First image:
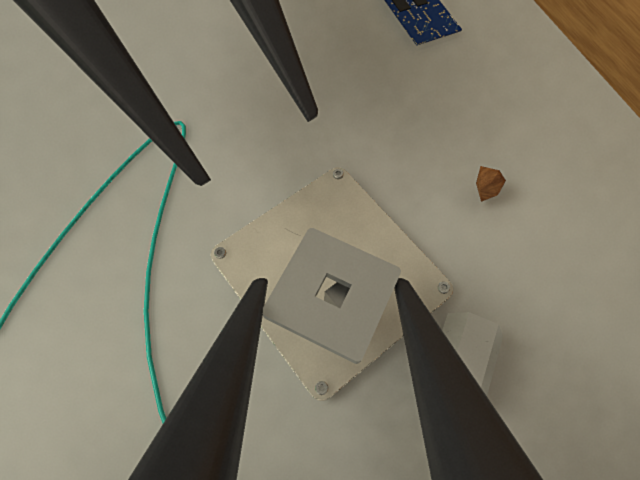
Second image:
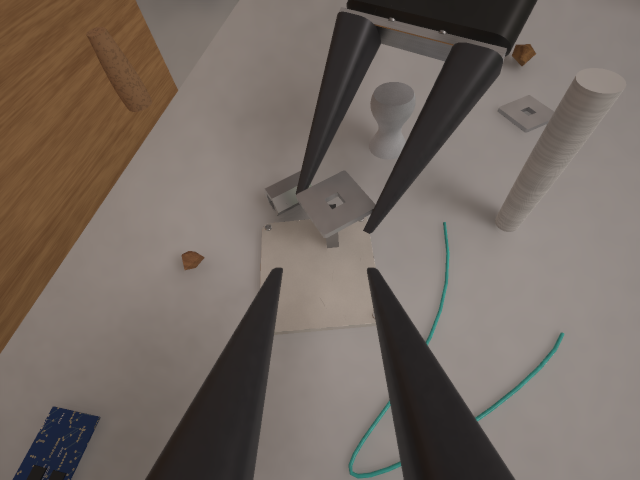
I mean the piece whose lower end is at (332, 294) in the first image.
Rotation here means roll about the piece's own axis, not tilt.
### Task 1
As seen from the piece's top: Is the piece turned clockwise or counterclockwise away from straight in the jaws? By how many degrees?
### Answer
clockwise, 26°

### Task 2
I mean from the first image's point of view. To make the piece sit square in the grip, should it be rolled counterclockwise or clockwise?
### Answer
counterclockwise

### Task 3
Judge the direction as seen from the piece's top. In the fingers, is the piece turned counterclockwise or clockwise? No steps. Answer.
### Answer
clockwise
